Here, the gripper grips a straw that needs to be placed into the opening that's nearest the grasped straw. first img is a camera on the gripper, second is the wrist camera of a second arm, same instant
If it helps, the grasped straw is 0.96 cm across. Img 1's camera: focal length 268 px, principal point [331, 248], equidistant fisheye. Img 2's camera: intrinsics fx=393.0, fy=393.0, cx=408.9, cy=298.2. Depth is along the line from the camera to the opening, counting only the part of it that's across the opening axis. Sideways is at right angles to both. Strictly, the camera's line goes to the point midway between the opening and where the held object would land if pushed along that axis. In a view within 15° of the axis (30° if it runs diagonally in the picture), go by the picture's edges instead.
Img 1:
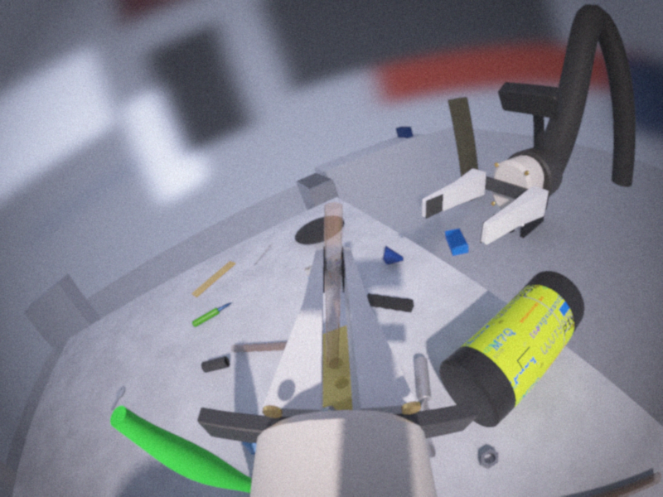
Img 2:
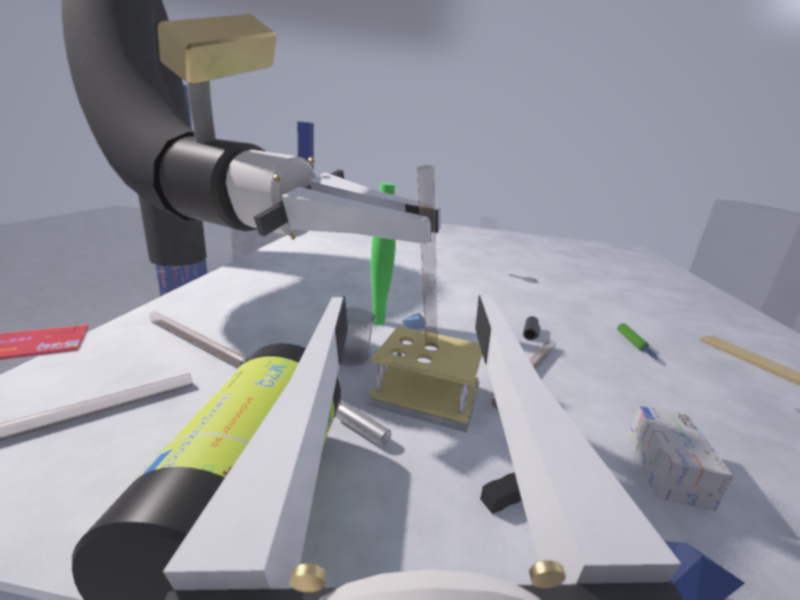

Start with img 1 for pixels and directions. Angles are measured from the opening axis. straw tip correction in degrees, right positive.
17

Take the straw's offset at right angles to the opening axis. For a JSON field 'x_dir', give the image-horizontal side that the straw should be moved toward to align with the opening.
right

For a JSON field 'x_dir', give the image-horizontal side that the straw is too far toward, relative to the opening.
left
